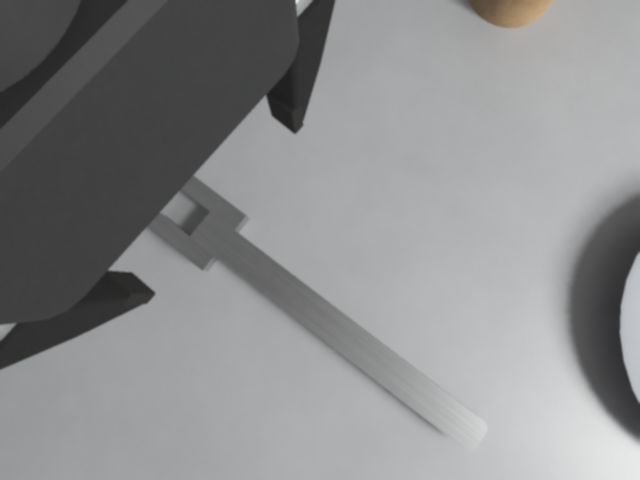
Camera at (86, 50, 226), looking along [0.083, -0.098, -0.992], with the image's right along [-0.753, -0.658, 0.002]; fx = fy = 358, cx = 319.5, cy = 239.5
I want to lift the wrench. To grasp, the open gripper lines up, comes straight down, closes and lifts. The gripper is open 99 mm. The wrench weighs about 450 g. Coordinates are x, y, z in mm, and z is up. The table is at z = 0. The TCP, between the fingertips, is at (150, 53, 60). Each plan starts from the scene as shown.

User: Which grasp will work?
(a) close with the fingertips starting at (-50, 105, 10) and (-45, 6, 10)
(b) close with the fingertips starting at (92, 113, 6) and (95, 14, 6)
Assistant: (b)

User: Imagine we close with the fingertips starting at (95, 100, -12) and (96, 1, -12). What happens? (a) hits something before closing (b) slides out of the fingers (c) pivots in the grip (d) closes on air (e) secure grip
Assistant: a

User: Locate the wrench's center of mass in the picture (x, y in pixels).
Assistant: (304, 303)

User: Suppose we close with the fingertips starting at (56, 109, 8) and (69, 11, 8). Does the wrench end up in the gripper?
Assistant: Yes.

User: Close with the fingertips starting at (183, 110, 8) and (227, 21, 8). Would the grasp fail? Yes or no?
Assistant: Yes

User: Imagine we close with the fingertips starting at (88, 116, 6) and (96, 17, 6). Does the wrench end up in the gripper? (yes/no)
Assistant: yes

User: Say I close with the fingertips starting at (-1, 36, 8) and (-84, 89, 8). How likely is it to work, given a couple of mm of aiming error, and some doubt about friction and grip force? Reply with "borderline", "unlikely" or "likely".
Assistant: unlikely

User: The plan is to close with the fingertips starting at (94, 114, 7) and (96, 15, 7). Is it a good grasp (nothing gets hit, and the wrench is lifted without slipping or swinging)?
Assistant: Yes

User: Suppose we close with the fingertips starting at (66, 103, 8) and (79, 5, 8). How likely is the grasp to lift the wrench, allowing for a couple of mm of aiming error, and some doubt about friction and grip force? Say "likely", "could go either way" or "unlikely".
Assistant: likely

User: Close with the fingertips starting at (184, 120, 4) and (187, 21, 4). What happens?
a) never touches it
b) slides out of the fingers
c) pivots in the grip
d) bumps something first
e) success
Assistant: c
